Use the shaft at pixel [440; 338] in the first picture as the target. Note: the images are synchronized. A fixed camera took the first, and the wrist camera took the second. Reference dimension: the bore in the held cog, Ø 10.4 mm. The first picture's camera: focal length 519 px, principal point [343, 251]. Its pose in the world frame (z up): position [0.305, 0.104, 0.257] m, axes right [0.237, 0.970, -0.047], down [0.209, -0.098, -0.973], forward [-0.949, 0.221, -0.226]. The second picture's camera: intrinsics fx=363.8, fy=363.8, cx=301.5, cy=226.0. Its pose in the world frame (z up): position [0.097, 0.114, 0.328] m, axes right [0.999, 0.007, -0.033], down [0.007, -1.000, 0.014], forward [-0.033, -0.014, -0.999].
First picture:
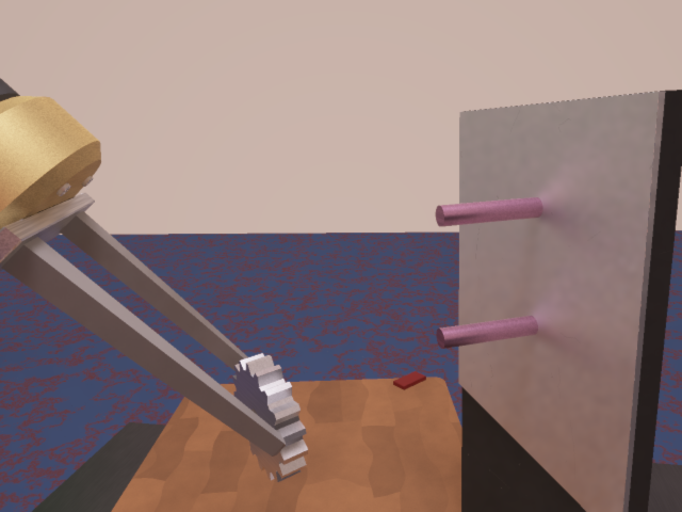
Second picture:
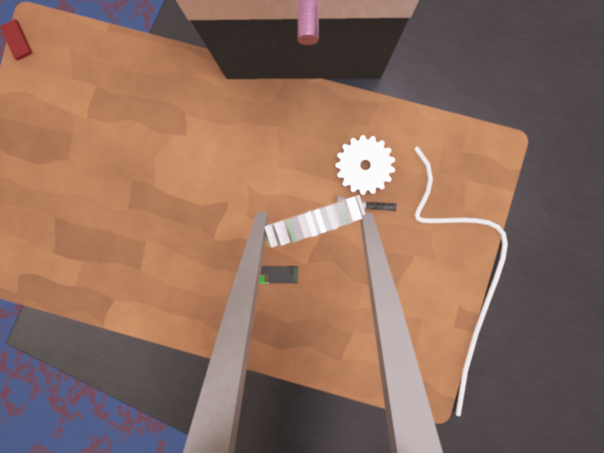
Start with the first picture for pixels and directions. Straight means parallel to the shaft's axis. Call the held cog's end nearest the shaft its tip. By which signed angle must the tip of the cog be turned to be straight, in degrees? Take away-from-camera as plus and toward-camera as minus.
-15°
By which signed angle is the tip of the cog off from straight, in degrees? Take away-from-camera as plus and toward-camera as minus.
+15°
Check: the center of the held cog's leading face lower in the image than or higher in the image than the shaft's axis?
Lower
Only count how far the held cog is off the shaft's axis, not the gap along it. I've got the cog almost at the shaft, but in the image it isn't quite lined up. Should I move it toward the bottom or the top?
top
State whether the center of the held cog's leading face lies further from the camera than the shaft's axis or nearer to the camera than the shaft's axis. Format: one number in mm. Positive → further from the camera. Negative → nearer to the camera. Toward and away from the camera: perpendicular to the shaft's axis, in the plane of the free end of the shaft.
9.1
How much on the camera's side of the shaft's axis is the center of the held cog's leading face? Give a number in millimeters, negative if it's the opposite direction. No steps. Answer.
-9.1
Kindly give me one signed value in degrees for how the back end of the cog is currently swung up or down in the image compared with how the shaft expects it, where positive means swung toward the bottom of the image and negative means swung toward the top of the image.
+11°
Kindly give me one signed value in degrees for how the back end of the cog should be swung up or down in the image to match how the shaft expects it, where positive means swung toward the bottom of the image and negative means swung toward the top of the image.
-11°
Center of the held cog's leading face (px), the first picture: [278, 411]
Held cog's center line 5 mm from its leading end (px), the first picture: [268, 415]
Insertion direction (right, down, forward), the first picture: [0.97, -0.10, 0.22]
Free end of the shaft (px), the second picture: [307, 39]
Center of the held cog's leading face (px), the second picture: [310, 211]
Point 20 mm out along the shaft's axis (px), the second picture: [307, 83]
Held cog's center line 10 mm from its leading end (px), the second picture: [316, 229]
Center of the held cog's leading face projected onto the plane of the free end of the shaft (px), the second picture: [311, 61]
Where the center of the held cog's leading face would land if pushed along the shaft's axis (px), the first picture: [441, 384]
